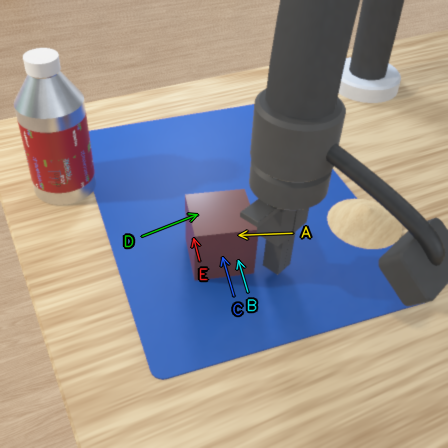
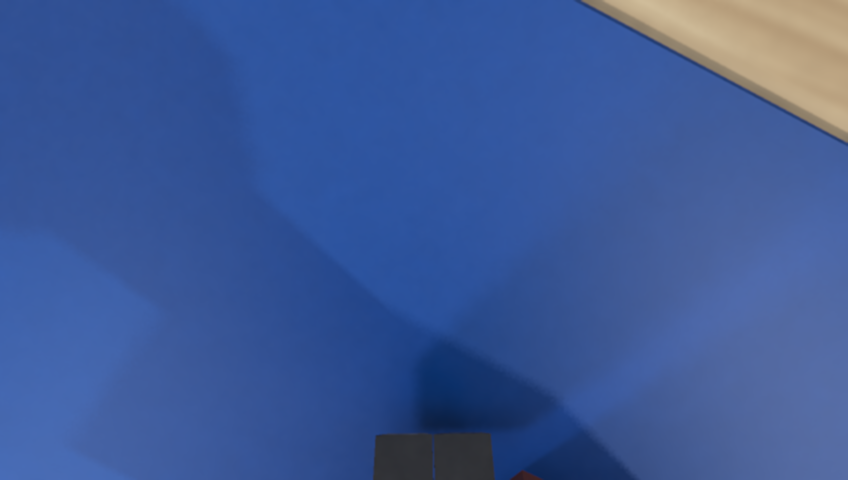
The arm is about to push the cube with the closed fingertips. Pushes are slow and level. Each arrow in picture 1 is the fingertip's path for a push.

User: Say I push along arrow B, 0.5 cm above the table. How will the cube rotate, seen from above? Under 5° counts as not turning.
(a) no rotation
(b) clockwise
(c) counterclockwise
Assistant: c
